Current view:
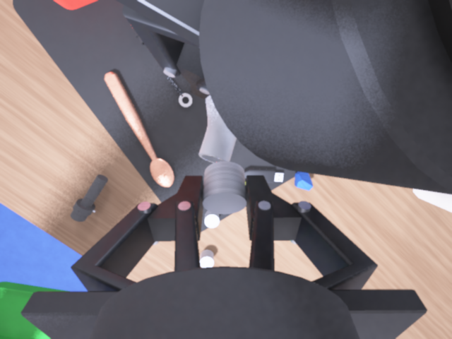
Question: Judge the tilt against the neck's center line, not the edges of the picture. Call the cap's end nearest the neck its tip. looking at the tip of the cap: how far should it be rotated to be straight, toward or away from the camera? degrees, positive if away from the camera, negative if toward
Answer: -28°
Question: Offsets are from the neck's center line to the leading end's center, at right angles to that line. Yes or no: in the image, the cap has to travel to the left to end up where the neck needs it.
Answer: Yes
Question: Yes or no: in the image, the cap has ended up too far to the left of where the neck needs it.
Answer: No
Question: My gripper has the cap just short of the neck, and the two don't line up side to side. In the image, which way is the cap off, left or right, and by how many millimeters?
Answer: Right, 7.2 mm
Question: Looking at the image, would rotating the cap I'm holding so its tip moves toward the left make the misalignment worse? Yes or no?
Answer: Yes
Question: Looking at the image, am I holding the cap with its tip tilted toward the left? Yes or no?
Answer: Yes
